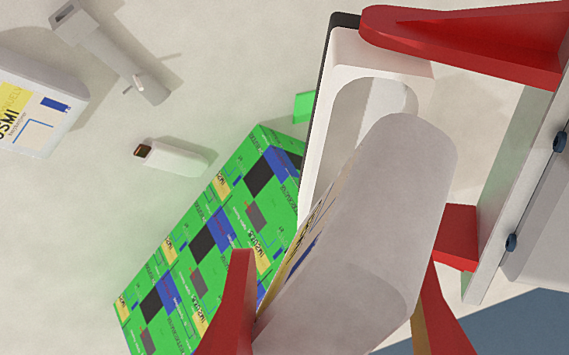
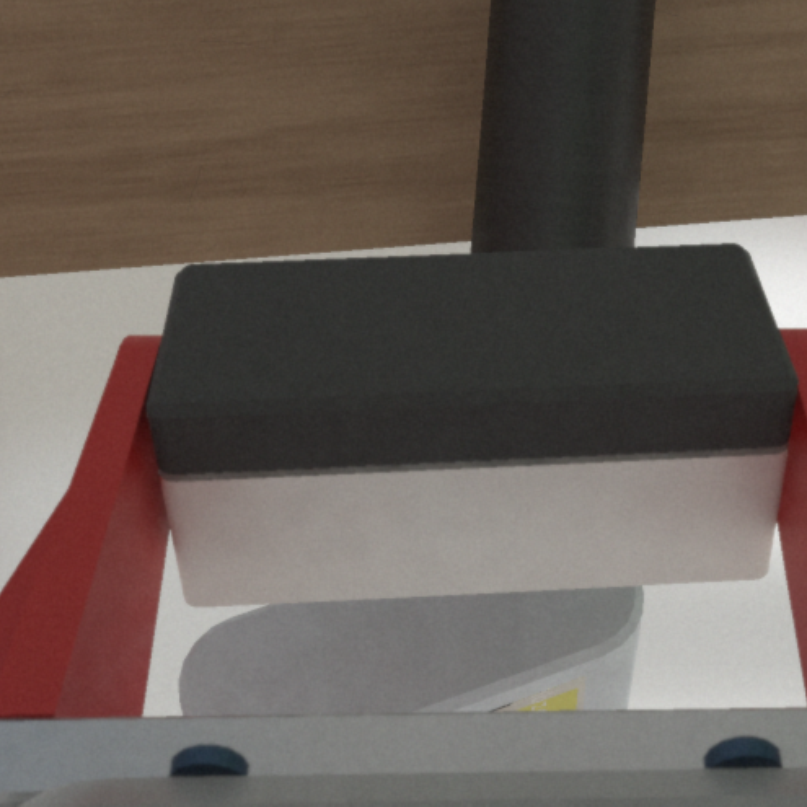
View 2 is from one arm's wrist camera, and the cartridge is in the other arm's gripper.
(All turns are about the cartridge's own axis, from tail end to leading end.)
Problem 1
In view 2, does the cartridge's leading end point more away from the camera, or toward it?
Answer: toward

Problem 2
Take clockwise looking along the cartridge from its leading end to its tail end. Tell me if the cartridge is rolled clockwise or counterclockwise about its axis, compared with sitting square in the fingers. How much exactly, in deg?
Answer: counterclockwise, 28 degrees

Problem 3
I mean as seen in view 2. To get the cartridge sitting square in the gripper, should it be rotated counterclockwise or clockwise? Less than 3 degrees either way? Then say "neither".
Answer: clockwise
